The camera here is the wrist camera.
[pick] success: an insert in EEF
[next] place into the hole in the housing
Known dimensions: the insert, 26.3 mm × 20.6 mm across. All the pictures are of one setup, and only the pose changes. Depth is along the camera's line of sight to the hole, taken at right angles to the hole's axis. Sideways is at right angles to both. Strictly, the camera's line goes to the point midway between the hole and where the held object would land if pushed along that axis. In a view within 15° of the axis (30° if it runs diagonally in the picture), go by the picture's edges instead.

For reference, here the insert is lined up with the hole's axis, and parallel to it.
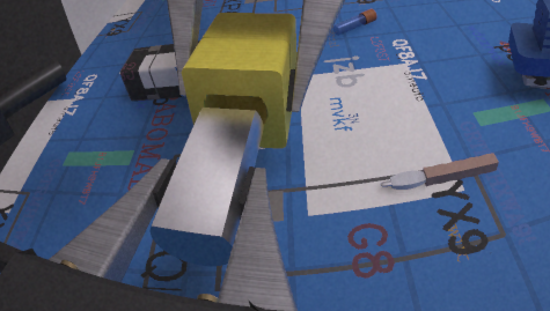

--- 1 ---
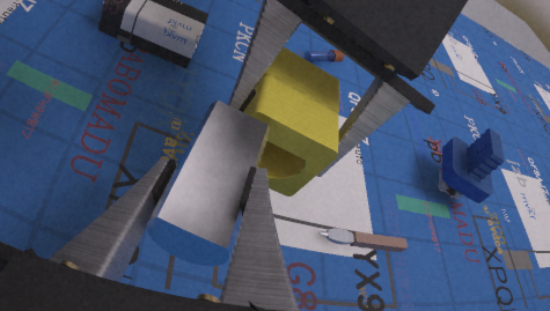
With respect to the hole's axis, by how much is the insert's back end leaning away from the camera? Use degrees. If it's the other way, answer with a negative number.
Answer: -2.0
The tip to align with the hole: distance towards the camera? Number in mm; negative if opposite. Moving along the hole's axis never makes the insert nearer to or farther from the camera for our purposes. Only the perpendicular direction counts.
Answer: -18.0
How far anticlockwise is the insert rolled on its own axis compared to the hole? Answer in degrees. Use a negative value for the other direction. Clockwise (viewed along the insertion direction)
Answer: +8.0
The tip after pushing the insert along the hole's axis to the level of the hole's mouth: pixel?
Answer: (238, 120)
